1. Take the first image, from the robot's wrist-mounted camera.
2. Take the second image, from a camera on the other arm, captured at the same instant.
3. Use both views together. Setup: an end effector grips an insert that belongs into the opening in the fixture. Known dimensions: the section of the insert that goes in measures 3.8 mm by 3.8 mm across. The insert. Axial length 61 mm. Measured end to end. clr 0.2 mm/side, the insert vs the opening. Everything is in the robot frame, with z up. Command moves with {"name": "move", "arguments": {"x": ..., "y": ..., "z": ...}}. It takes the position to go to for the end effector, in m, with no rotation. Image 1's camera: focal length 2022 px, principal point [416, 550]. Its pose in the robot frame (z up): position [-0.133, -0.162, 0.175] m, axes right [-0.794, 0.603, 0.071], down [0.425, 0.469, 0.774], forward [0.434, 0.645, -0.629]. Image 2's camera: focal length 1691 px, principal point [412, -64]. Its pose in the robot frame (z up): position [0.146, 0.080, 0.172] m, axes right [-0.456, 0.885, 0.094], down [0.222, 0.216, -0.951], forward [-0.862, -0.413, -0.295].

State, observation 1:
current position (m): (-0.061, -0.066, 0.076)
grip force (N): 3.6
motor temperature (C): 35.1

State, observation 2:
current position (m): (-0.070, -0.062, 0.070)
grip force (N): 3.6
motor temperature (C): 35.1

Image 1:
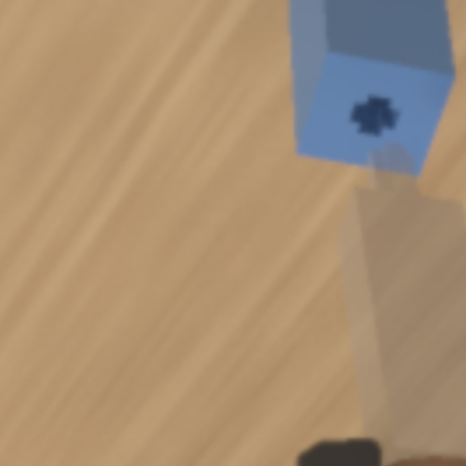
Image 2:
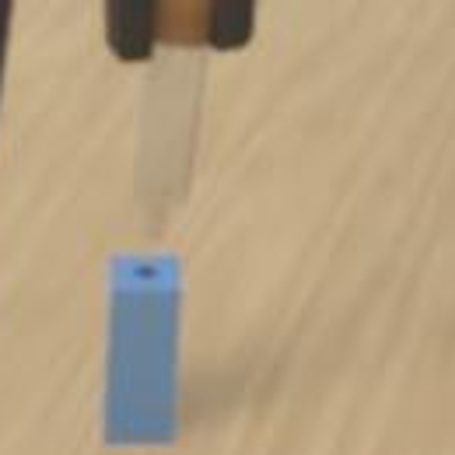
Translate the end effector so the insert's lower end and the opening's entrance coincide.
{"name": "move", "arguments": {"x": -0.069, "y": -0.062, "z": 0.063}}

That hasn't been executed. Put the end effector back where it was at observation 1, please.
{"name": "move", "arguments": {"x": -0.061, "y": -0.066, "z": 0.076}}

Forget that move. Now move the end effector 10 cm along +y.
{"name": "move", "arguments": {"x": -0.070, "y": 0.038, "z": 0.070}}
